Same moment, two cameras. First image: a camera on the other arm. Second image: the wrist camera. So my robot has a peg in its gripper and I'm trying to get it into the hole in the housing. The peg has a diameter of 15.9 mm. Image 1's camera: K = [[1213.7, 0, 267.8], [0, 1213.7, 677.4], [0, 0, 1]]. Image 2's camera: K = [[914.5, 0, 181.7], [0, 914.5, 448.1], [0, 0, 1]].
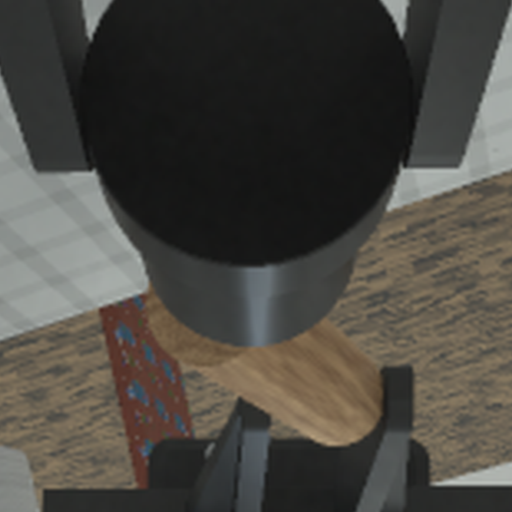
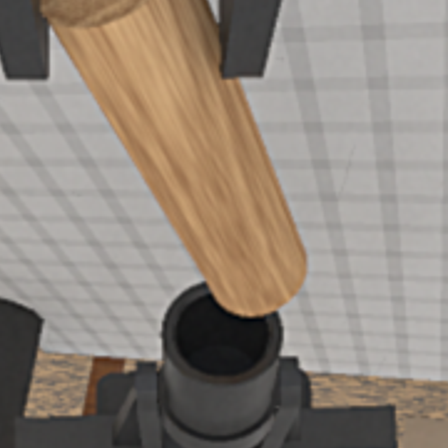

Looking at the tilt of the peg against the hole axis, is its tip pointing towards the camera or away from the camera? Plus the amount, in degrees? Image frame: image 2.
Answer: Away, 3 degrees

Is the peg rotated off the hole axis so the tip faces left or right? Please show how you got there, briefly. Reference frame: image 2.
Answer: Tip at (258, 270)
50 mm back along its center line: (145, 42)
If it were straight, that would be at (292, 17)
The difference has a component of 144.0 px left
At about 9.27 px/mm, that's 144.0 / 9.27 = 15.5 mm
Its back end leans asin(15.5 / 50) = 18° that way, so its tip points right
So: Right

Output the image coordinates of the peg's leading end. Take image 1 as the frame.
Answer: (208, 298)

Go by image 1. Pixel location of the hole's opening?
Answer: (249, 238)

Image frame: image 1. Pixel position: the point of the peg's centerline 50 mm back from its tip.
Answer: (320, 384)

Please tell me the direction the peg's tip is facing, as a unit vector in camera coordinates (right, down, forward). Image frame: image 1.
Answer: [-0.31, 0.03, -0.95]

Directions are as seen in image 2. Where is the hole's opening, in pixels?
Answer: (222, 331)

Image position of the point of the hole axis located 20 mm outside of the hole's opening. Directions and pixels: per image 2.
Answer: (226, 270)

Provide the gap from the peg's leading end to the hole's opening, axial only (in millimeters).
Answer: 20.2 mm

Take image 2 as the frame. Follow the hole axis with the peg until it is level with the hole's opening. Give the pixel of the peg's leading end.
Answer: (250, 331)

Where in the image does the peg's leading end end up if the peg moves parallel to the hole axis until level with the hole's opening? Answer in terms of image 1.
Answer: (200, 241)
